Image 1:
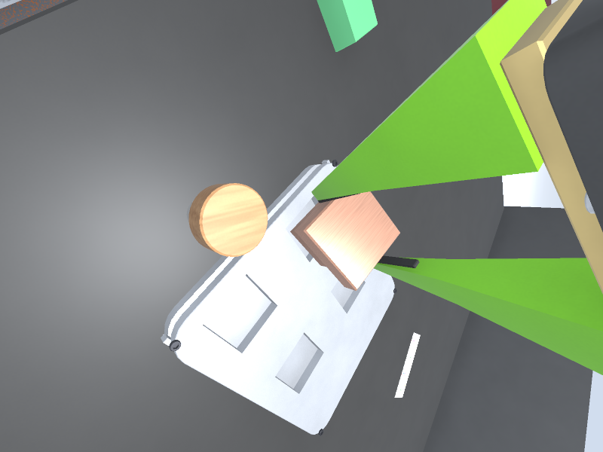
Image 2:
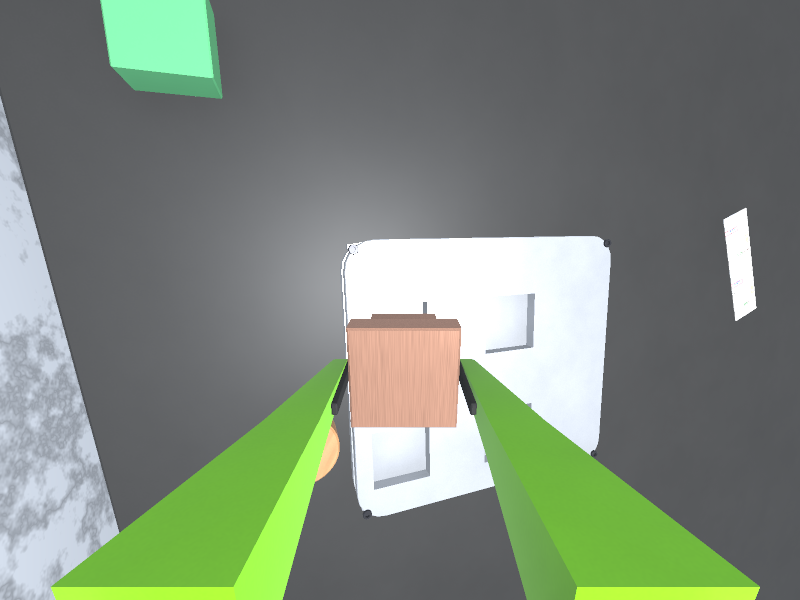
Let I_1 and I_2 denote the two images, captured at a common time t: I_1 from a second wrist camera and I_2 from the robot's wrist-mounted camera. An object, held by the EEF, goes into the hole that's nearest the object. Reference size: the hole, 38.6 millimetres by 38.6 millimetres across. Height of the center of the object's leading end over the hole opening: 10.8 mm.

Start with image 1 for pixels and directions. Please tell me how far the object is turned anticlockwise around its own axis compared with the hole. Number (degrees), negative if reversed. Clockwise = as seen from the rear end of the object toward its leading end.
-1
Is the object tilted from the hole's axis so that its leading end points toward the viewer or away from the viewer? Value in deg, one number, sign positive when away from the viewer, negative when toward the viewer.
+19
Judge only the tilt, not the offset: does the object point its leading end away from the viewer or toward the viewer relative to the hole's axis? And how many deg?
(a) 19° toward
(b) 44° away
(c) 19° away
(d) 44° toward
c
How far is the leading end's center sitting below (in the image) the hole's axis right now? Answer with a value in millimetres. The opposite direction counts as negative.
+2
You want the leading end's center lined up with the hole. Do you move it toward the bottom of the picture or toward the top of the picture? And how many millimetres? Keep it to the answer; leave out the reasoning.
up, 2 mm
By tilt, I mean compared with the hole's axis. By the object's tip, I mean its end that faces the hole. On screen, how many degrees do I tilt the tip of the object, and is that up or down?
5°, up
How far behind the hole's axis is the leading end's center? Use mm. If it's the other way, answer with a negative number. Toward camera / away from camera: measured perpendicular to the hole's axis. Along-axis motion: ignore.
-1
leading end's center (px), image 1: [320, 232]
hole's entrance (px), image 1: [312, 228]
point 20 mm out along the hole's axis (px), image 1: [331, 231]
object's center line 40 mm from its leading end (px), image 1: [352, 231]
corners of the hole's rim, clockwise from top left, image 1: [315, 194], [334, 228], [309, 262], [285, 228]
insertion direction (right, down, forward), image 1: [-0.67, -0.12, 0.73]
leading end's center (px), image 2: [403, 342]
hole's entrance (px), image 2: [398, 335]
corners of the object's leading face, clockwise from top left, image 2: [372, 313], [435, 313], [433, 370], [373, 370]
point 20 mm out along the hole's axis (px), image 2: [408, 343]
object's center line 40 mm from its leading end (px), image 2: [403, 375]
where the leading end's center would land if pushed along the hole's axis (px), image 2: [398, 338]
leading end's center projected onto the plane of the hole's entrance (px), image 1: [311, 230]
